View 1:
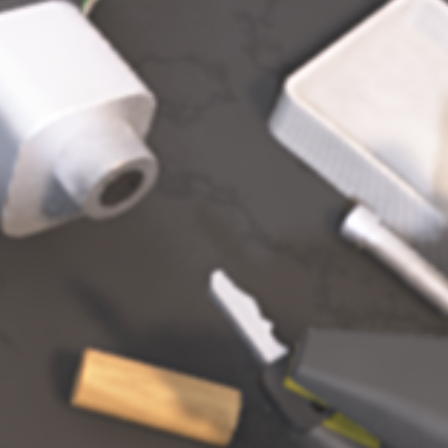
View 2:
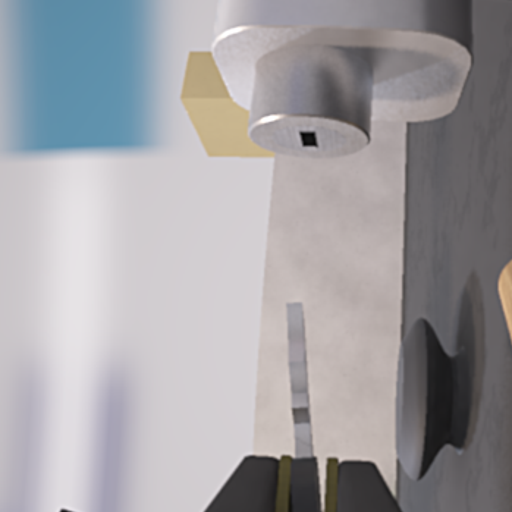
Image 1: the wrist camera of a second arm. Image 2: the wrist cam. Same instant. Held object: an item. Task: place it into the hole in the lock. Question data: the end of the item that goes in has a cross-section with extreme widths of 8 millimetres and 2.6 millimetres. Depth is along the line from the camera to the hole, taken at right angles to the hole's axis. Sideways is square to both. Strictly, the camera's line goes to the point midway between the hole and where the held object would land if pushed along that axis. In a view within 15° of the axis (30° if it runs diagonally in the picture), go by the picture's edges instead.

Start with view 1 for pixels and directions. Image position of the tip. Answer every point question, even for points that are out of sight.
[214, 275]
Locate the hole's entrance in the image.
[121, 188]
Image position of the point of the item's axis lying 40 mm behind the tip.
[313, 407]
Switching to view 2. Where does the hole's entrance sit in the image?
[308, 139]
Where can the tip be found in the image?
[294, 304]
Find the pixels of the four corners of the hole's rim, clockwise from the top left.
[298, 130], [315, 131], [318, 146], [302, 146]
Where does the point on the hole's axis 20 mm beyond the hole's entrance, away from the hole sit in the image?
[302, 243]
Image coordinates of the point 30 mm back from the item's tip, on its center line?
[306, 484]
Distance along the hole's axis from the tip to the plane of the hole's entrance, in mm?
32 mm
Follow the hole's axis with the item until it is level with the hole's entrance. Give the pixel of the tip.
[305, 125]
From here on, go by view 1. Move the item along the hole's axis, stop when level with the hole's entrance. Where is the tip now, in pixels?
[143, 181]
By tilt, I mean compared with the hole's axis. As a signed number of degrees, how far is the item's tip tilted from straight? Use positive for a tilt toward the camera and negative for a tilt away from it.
+9.6°
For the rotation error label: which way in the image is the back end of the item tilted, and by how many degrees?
Right, 1.6°
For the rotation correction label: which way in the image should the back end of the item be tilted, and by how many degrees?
Left, 1.6°
